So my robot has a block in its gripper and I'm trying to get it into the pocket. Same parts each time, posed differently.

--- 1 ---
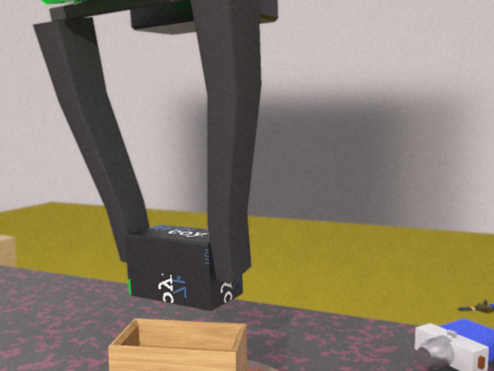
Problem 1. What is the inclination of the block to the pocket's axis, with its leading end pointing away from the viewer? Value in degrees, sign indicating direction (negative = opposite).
0
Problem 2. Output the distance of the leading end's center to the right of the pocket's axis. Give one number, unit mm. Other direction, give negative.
2.7
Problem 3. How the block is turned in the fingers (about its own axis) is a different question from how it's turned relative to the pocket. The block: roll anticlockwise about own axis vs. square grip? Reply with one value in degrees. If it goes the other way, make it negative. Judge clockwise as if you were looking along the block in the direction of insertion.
0
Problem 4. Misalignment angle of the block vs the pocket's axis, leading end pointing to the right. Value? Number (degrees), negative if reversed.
2
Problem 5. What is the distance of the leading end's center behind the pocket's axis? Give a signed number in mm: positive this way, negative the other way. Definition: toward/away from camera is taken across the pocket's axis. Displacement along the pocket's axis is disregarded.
11.5
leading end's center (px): (185, 295)

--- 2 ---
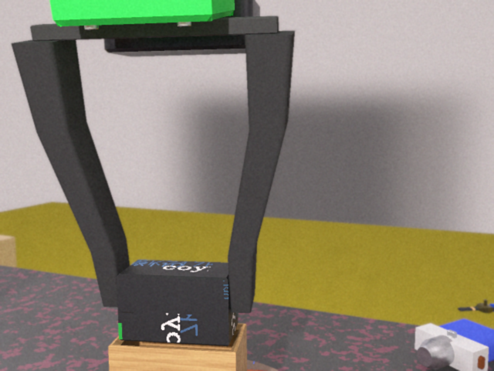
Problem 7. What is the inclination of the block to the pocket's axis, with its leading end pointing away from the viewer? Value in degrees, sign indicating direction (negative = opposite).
0
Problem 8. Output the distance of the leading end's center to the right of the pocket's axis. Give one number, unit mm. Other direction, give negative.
0.0
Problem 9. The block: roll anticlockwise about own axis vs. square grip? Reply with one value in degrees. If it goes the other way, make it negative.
0
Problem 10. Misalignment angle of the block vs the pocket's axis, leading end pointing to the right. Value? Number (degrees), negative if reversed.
0
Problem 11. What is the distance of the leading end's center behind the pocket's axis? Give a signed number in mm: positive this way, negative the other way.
0.0
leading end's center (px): (180, 332)

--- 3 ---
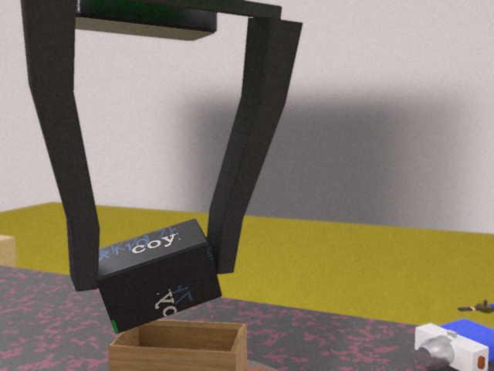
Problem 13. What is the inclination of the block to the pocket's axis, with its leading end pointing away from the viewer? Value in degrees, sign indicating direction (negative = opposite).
17
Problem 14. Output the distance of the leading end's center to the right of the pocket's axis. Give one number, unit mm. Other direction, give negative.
-6.8
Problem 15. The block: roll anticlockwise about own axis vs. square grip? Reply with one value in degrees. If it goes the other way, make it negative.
-8
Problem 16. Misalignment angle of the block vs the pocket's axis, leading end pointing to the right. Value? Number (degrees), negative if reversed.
12
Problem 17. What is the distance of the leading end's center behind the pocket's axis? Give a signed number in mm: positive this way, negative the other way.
6.9
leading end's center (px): (165, 300)
